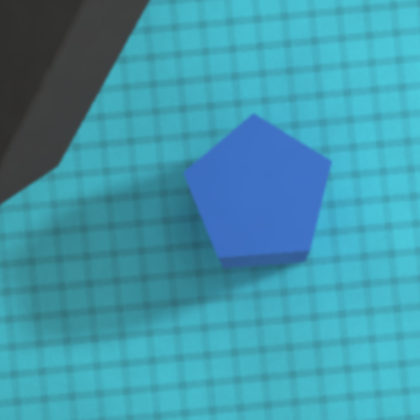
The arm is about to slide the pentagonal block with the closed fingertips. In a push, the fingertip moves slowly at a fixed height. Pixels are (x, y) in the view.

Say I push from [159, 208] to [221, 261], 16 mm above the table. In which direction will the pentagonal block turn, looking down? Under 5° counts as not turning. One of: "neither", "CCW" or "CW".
CCW
